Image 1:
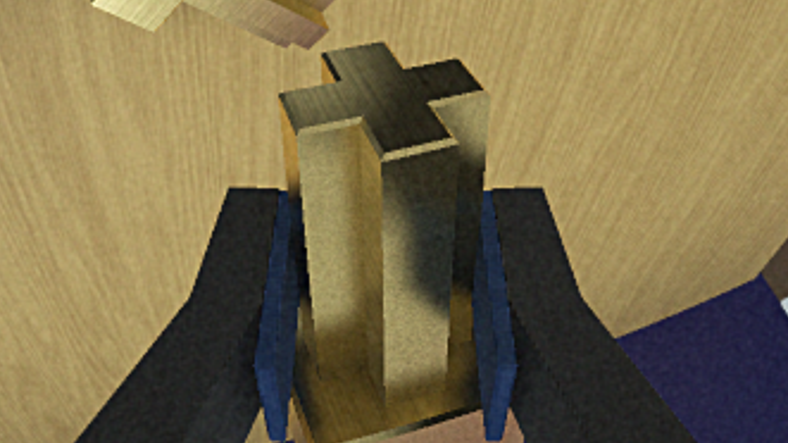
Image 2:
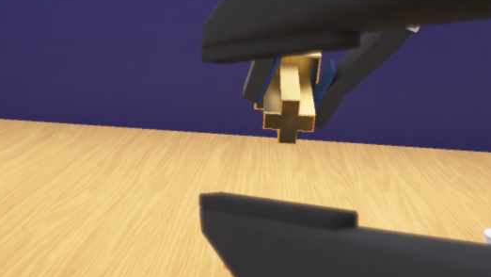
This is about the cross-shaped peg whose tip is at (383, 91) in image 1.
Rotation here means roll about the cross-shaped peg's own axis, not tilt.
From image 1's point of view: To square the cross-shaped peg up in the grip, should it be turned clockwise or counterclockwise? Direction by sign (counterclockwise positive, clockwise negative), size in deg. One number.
-20

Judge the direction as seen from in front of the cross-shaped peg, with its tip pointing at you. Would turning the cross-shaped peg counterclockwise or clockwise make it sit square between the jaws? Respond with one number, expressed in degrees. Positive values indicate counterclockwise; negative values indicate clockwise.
-20

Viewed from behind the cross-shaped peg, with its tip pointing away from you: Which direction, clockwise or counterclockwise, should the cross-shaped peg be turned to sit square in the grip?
Counterclockwise

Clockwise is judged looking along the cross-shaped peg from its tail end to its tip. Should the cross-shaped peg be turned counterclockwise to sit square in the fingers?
Yes
